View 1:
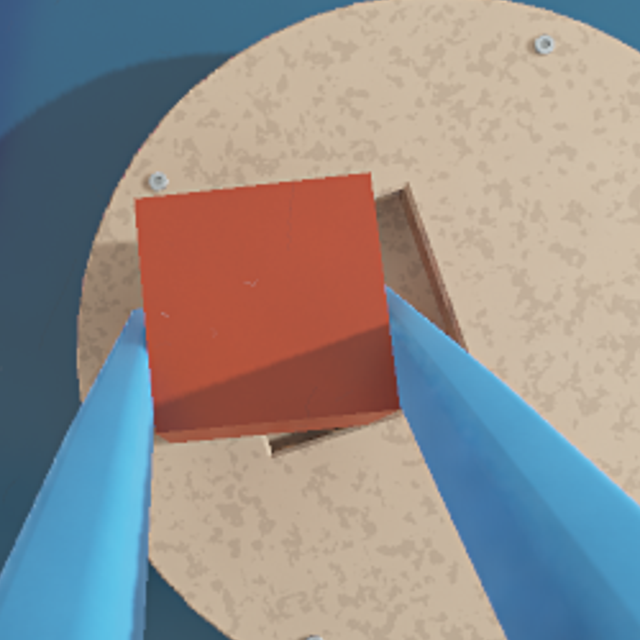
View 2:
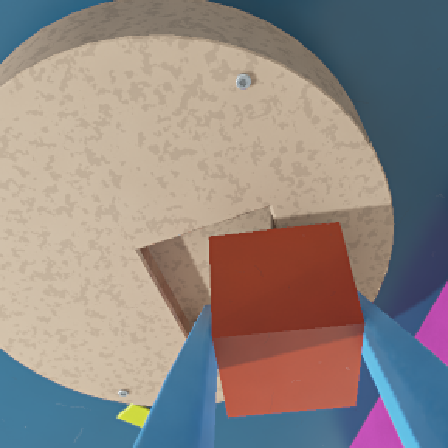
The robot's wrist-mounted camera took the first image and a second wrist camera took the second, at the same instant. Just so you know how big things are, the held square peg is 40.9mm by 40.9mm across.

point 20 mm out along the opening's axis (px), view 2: (228, 319)
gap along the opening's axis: 3 mm
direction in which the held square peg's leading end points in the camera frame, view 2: [-0.03, -0.77, 0.64]
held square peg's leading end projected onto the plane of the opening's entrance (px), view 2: (275, 268)
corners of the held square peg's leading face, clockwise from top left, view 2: (208, 236), (339, 221), (335, 309), (223, 320)
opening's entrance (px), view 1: (338, 320)

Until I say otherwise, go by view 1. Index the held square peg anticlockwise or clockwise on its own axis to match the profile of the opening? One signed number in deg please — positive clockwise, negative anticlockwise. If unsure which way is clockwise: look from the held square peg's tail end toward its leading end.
-13

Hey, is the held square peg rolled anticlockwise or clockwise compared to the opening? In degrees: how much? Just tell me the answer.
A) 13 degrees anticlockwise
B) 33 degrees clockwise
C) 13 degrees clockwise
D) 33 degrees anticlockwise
C

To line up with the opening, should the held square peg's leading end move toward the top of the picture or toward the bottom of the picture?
up

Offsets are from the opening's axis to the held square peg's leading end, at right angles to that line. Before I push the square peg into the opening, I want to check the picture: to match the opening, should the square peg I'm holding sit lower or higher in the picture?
higher
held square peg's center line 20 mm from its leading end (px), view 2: (282, 319)

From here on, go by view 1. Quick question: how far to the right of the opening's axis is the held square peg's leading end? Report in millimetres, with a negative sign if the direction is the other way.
-17
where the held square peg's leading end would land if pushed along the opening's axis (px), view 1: (257, 338)
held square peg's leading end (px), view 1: (257, 337)

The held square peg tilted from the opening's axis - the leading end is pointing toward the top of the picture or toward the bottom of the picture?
down

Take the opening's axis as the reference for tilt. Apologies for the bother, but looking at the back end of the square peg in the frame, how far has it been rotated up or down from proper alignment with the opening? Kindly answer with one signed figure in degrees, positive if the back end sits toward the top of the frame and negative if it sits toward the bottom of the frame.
+5°
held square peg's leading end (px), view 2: (276, 275)
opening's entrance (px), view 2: (225, 279)
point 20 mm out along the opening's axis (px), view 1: (347, 312)

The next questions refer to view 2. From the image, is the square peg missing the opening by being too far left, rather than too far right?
No

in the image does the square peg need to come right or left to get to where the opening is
left
